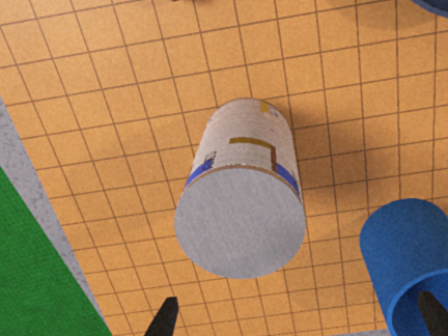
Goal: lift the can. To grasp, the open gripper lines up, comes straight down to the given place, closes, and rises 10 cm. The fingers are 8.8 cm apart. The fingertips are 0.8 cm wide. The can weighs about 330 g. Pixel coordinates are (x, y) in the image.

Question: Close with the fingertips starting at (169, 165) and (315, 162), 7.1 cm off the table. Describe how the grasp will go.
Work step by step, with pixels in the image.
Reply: Way in: clear.
The fingers overlap it by 5.1 cm from their tips.
Width at the pads: 6.3 cm
Once gripped, the pads press on it about 15° from head-on.
Weight: about 330 g
Center of mass: (245, 174), 1.2 cm horizontally from the middle of where it's gripped
The pads can hold that.
Answer: It's held firmly, and lifts cleanly.
